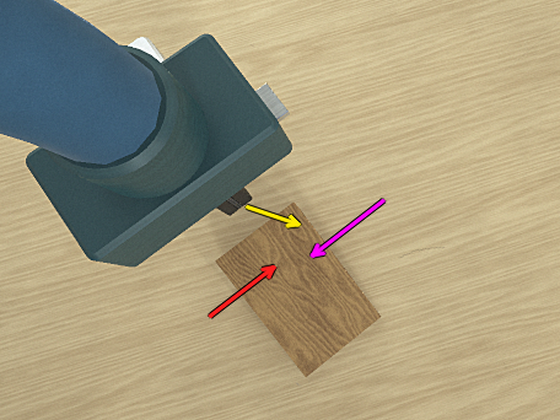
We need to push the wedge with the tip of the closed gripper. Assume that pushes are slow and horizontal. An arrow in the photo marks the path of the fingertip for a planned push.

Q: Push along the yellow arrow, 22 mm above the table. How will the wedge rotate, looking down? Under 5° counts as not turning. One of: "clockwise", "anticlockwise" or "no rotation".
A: clockwise

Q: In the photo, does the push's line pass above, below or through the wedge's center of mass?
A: Above it

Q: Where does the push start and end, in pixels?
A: From (247, 207) to (298, 224)
